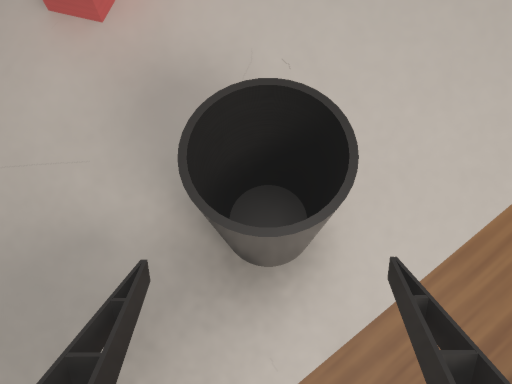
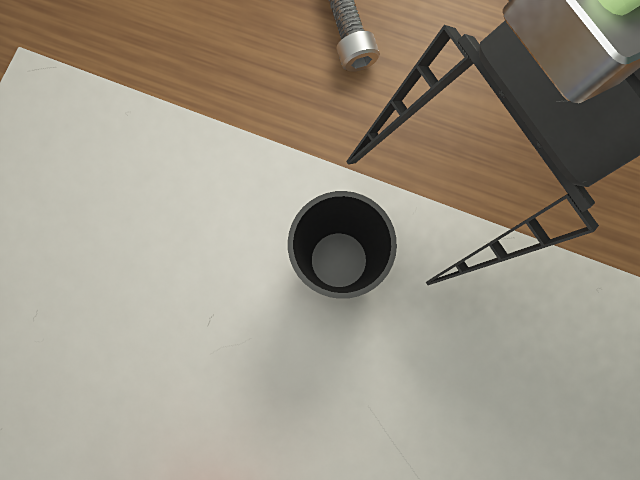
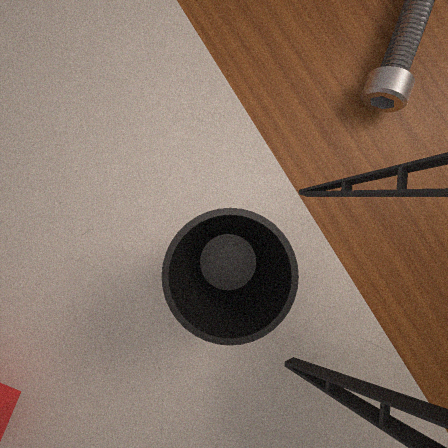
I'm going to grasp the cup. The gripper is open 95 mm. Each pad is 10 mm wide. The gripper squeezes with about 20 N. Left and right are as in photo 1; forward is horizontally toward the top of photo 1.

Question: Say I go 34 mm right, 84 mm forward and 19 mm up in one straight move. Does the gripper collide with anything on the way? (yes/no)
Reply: yes
